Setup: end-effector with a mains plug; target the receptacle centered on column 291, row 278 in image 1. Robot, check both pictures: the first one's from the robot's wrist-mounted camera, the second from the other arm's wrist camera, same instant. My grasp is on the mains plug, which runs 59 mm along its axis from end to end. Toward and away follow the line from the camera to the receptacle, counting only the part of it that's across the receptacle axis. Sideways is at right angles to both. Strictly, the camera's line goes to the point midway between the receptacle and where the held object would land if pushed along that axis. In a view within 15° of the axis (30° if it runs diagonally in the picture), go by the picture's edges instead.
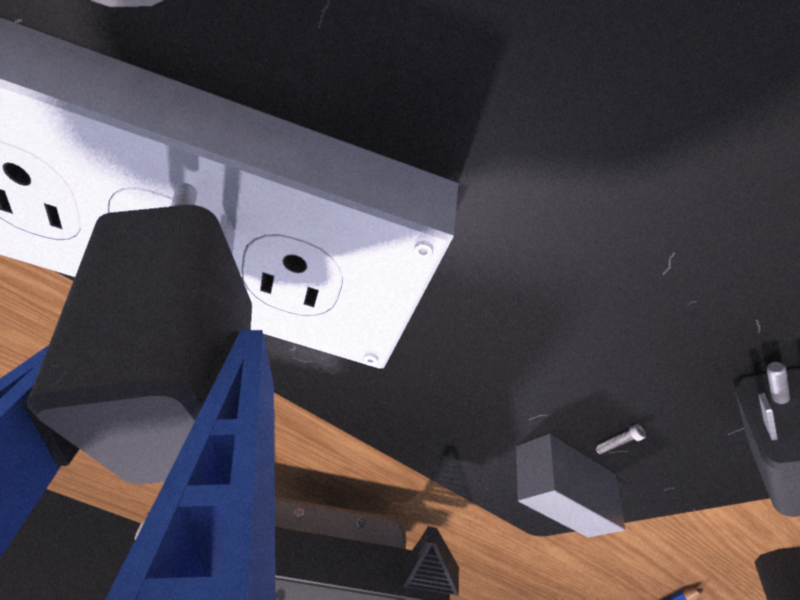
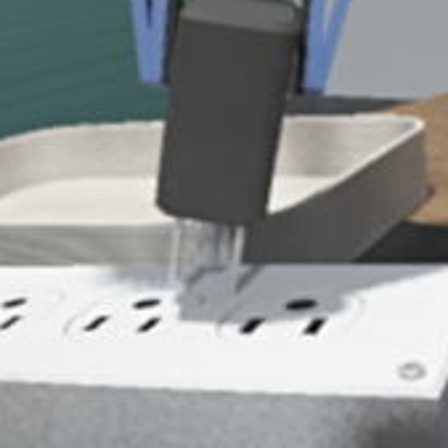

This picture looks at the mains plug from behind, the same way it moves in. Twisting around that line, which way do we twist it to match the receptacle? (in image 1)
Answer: Clockwise.

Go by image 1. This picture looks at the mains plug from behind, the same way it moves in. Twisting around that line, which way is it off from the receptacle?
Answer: Counterclockwise.

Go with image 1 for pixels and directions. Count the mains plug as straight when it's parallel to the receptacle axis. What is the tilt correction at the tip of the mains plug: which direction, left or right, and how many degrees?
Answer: Right, 15.6°

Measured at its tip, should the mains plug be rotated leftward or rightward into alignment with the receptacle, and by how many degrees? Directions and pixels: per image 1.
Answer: Rightward, 15.6°

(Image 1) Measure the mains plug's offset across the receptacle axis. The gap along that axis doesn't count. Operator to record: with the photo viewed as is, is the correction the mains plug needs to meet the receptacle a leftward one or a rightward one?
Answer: Rightward

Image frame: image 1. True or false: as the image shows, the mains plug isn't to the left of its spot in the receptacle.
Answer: False

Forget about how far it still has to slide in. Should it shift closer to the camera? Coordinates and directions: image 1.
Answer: No
